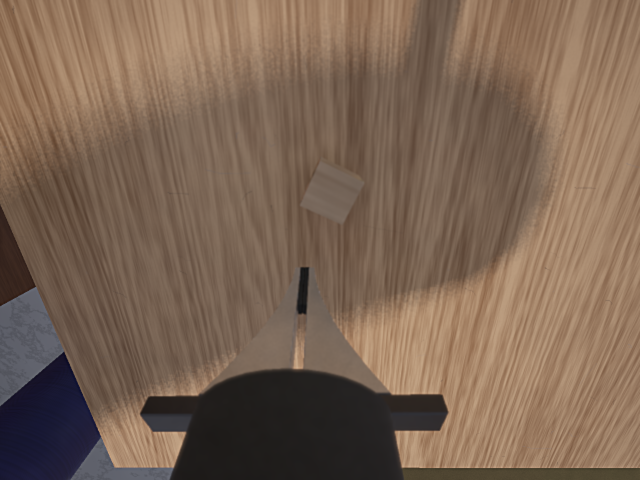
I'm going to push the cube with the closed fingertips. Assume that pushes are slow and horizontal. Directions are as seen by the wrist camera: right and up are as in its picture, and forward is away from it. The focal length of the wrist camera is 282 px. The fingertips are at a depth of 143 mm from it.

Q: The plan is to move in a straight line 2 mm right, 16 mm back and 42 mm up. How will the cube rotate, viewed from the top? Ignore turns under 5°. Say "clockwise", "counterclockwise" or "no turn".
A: clockwise
